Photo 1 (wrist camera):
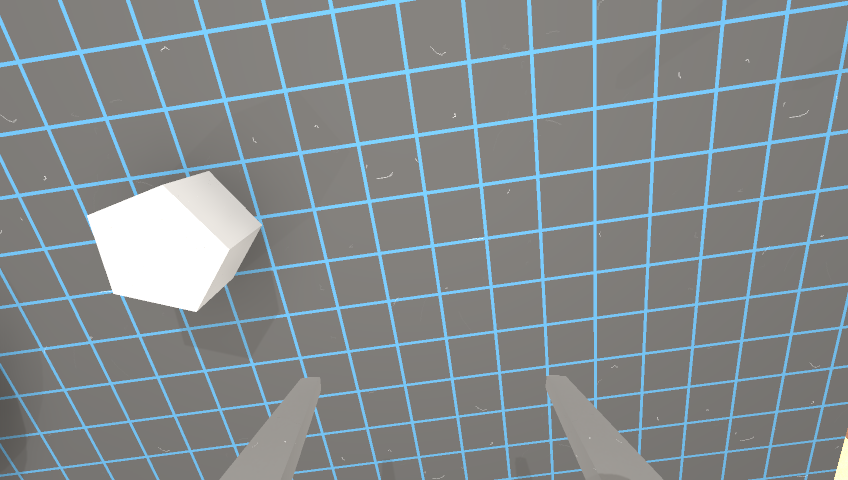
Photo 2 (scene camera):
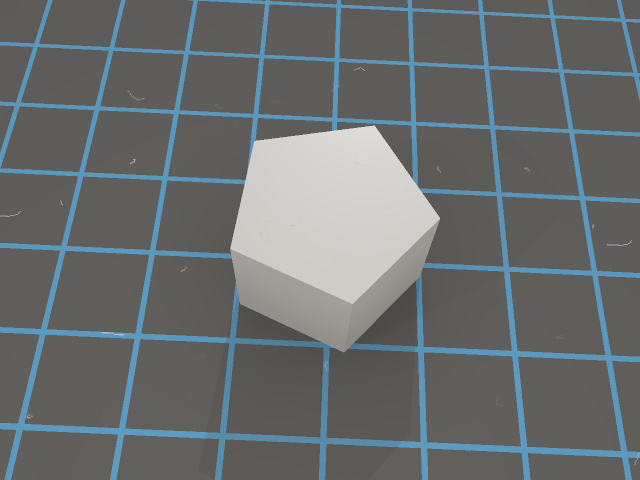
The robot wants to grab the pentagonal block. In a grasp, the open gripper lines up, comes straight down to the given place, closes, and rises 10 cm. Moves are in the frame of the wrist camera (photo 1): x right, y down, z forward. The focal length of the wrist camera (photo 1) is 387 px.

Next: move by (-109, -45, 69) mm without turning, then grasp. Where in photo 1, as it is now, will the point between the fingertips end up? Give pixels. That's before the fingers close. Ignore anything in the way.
(210, 241)

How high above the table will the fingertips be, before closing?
9 mm

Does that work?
Yes

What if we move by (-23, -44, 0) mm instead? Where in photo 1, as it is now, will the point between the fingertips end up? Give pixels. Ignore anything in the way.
(360, 244)

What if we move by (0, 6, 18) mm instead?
(432, 380)

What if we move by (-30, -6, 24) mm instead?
(352, 342)
